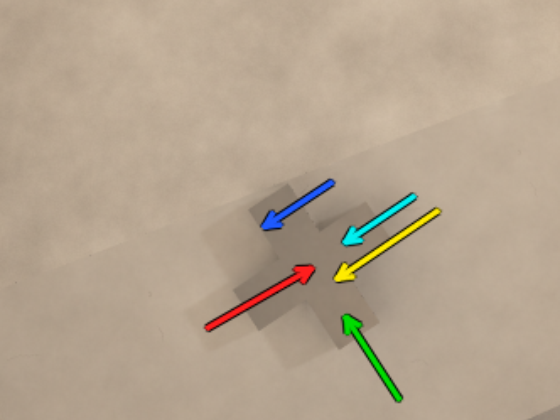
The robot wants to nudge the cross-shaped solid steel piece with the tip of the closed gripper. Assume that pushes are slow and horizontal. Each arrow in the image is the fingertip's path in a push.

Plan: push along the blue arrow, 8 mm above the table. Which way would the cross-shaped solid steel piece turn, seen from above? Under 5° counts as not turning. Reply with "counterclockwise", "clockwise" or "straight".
counterclockwise
